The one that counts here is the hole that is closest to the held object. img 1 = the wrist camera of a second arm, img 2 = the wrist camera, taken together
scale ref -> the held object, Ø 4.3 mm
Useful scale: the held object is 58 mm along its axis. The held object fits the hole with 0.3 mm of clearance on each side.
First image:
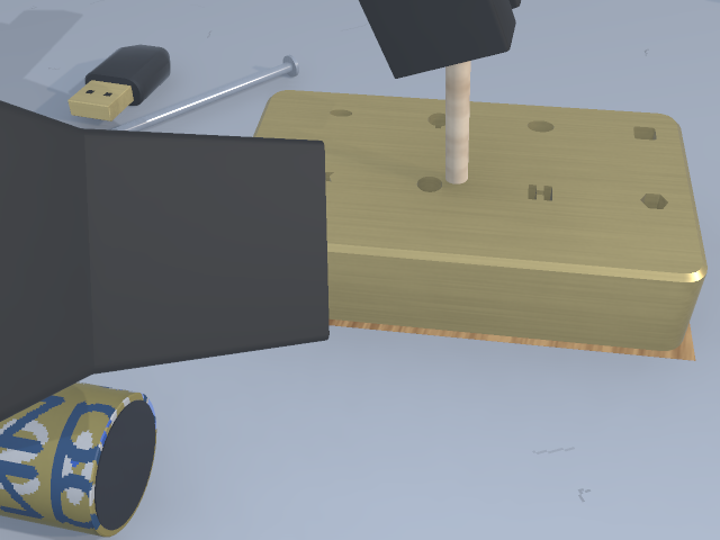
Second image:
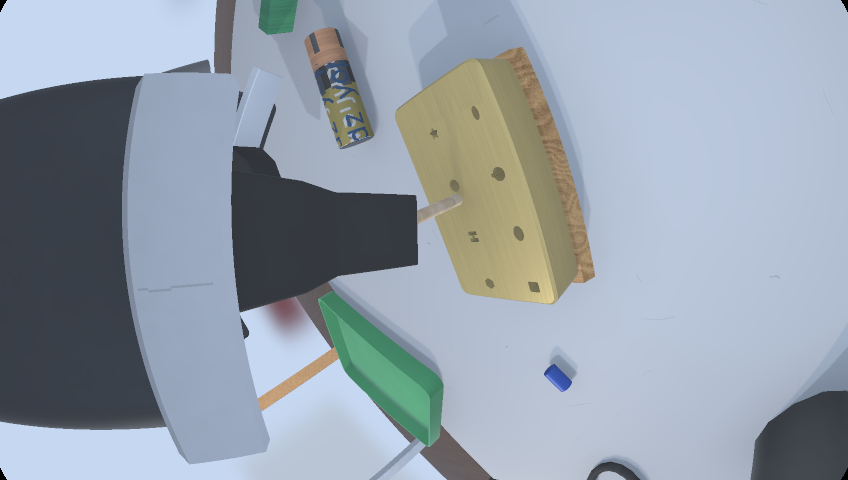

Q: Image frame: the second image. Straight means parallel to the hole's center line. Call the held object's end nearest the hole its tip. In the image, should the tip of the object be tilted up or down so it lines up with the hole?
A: up
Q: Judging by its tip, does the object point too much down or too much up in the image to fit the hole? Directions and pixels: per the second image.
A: down
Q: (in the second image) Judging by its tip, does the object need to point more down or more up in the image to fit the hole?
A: up
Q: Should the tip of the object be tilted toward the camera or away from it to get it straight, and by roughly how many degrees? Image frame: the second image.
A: Toward the camera, 3°
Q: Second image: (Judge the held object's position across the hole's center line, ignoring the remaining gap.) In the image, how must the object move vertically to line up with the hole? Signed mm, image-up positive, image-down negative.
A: +5.0 mm
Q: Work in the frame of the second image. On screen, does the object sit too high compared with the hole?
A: No
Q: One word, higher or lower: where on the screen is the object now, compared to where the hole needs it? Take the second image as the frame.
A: lower
